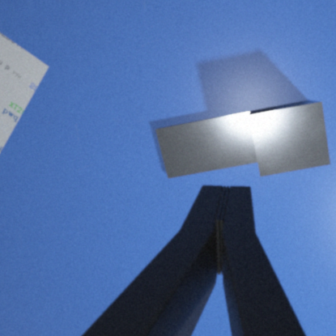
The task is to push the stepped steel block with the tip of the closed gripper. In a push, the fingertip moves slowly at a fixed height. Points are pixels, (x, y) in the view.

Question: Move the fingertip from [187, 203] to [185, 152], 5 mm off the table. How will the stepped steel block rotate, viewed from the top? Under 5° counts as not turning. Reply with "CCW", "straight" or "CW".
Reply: CW
